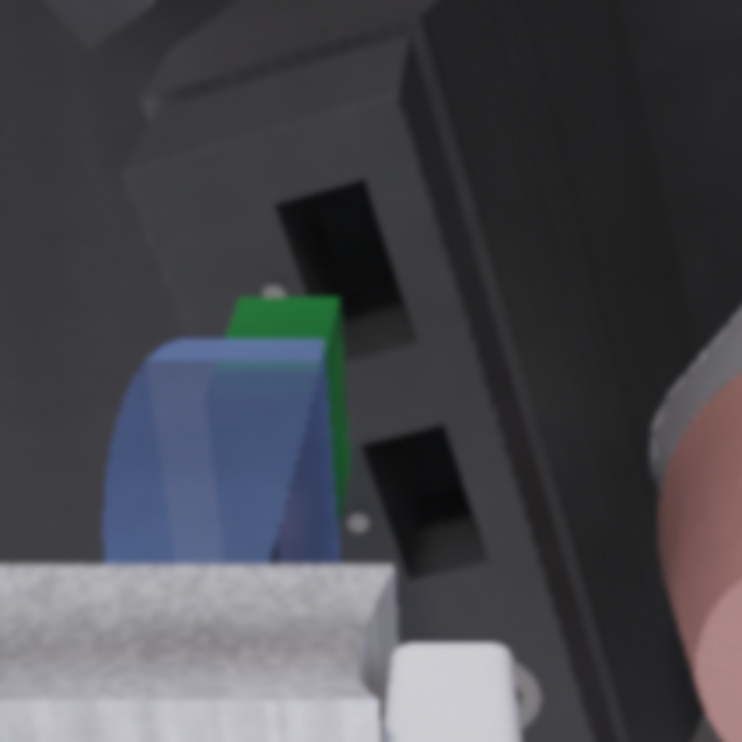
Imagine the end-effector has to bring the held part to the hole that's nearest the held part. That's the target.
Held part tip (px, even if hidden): (298, 380)
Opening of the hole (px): (347, 275)
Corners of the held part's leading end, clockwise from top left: (243, 298), (337, 298), (348, 457), (260, 457)
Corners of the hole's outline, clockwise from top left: (273, 204), (364, 178), (418, 343), (331, 365)
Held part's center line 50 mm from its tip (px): (213, 712)
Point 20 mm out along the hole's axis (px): (327, 366)
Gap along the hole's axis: 1.28 cm
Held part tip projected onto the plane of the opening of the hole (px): (312, 322)
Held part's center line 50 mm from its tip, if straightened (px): (213, 712)
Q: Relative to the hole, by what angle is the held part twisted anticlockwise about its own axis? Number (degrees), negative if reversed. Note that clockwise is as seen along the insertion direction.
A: -15
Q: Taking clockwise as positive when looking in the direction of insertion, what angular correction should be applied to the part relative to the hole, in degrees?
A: -15°
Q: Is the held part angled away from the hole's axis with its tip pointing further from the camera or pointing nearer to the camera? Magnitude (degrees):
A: 0°
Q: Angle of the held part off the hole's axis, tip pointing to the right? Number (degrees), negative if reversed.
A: 0
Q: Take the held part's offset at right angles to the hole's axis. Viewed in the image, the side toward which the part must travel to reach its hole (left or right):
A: Right
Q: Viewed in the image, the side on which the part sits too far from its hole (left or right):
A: Left
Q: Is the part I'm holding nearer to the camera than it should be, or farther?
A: It's farther than it should be.
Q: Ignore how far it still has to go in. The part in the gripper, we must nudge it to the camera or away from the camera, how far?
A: To the camera, 5.2 mm.
